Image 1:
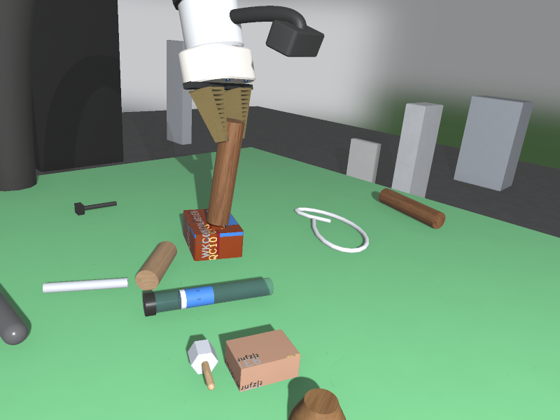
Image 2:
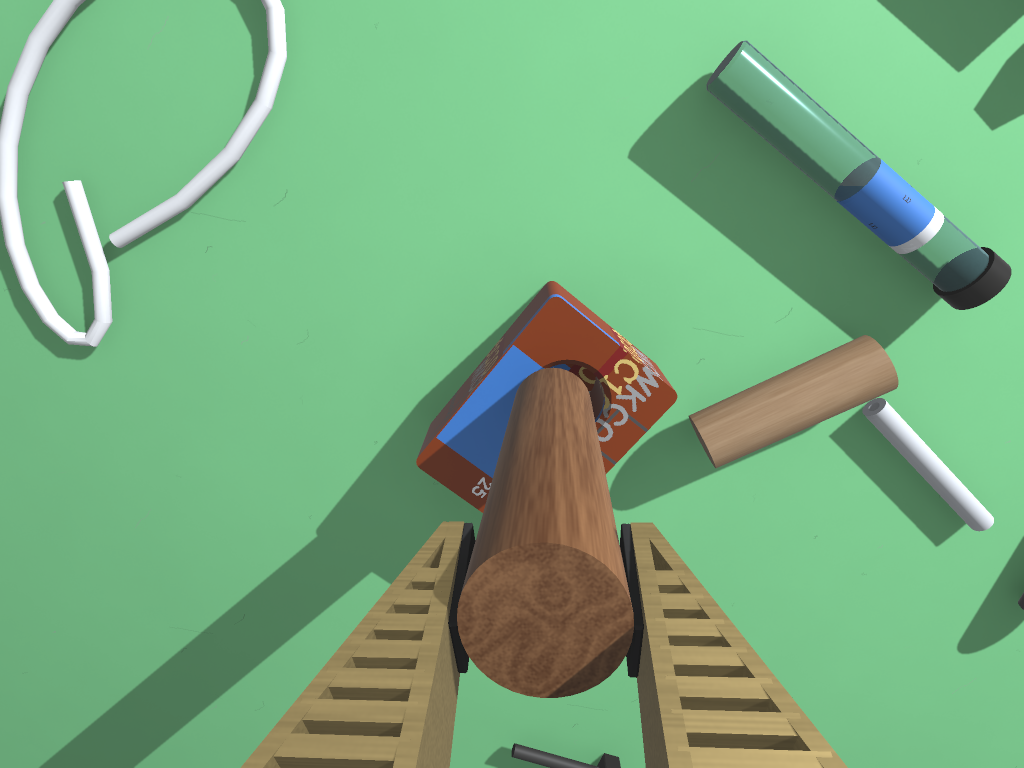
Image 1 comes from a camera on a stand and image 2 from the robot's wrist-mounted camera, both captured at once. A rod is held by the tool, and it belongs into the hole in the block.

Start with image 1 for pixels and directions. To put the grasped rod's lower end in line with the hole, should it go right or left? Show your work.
Leading end at (217, 221), hole at (215, 224)
Gap along the axis ≈ 2.4 mm
Pushed straight in, it lands at (217, 223)
Its miss has a component of 2.5 px right
Scale that way ≈ 0.88 px/mm
Offset = 2.5 / 0.88 = 2.8 mm
So: Left
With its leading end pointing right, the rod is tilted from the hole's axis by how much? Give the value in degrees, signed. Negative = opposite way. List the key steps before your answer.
Leading end at (217, 221)
50 mm back along its center line: (224, 180)
If it were straight, that would be at (219, 179)
The difference has a component of 4.7 px right
At about 0.91 px/mm, that's 4.7 / 0.91 = 5.2 mm
Its rear end leans asin(5.2 / 50) = 6° that way, so its leading end points left
So: -6
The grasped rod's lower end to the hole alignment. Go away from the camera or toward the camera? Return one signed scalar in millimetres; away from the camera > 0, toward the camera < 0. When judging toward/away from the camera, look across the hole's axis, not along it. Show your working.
Image 1: leading end at (217, 221), hole at (215, 224)
Image 2: leading end at (552, 405), hole at (566, 402)
Let g be the gap along the axis, d the offset away from image 1's camera, and s the offset to the right in image 1
s ≈ 2.9 mm
In image 1 it looks 3.7 mm out along the axis: 0.93 g + 0.38 d = 3.7
In image 2 it looks -4.8 mm across the axis (right is positive): -0.9 d - 0.43 s = -4.8
Solving: g = 2.4 mm, d = 3.9 mm
So: -3.9
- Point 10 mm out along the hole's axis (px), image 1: (215, 216)
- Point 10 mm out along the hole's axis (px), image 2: (568, 413)
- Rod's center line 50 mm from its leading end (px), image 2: (550, 458)
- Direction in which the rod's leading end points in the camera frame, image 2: [0.08, -0.23, 0.97]
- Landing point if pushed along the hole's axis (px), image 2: (552, 402)
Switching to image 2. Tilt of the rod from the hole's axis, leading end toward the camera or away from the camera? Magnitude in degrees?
Away, 6°
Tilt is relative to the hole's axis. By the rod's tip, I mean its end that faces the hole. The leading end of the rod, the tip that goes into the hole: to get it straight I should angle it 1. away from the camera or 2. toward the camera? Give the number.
2
